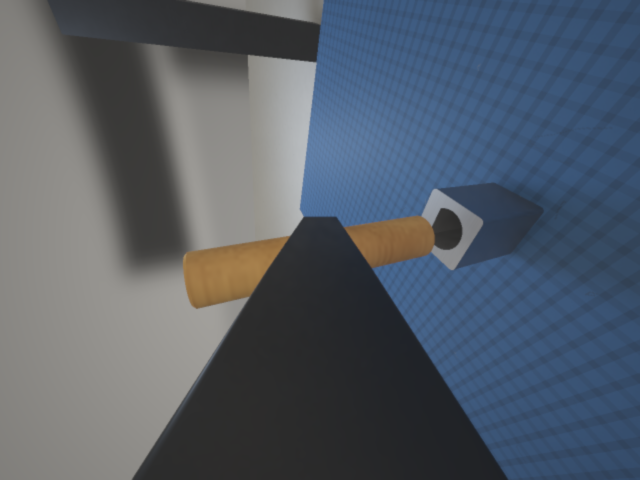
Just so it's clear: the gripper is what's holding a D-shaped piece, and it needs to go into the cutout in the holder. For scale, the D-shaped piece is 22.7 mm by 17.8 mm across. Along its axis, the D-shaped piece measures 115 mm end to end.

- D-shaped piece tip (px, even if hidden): (420, 235)
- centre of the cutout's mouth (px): (443, 229)
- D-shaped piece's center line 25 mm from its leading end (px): (382, 243)
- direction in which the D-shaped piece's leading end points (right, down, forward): [0.93, -0.16, 0.34]
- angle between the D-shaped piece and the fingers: 68°
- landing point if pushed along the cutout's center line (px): (451, 229)
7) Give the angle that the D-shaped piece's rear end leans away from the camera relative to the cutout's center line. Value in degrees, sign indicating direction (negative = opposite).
1
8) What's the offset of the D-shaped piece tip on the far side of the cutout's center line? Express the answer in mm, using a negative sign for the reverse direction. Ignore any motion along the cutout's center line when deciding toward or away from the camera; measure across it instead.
-5.4
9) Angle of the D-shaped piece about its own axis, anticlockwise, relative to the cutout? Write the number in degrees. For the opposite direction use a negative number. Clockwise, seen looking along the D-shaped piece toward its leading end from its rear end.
12
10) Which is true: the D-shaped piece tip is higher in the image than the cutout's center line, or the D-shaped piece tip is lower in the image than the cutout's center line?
lower
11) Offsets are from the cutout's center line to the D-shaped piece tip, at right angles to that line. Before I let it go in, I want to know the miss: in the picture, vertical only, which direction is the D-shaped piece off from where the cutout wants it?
Down
